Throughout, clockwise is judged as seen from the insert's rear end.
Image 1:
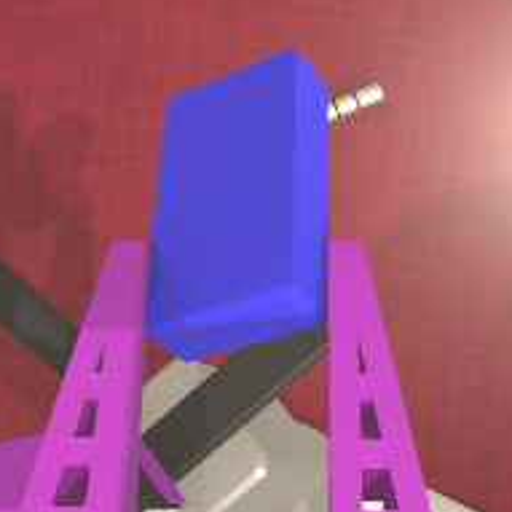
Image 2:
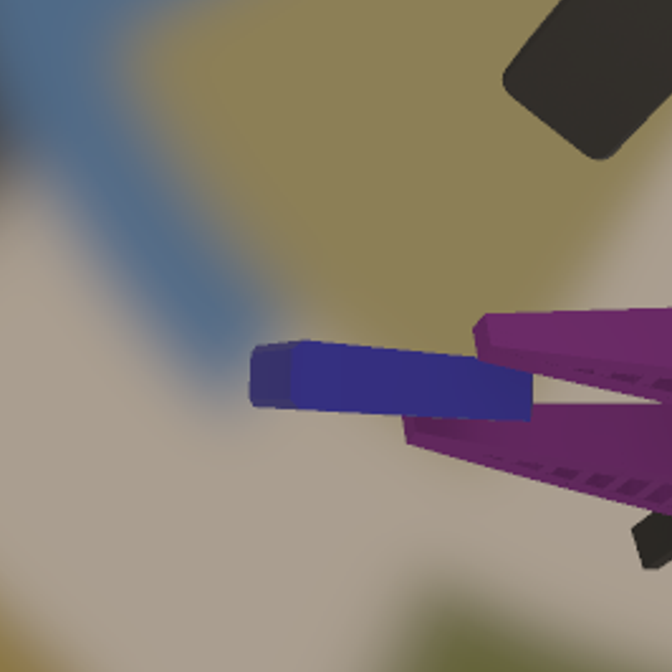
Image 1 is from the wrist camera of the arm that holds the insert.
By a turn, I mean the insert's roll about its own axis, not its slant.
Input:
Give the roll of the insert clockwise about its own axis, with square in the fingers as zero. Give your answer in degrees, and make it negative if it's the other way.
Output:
-29.4
